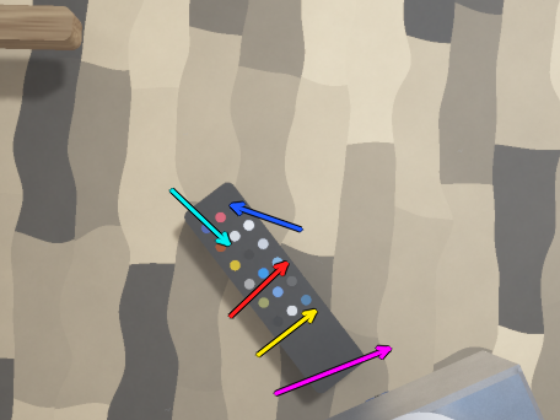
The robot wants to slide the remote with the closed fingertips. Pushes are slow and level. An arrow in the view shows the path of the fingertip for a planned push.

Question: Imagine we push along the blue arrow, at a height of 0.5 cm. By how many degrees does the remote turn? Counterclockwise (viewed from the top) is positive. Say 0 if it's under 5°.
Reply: 13
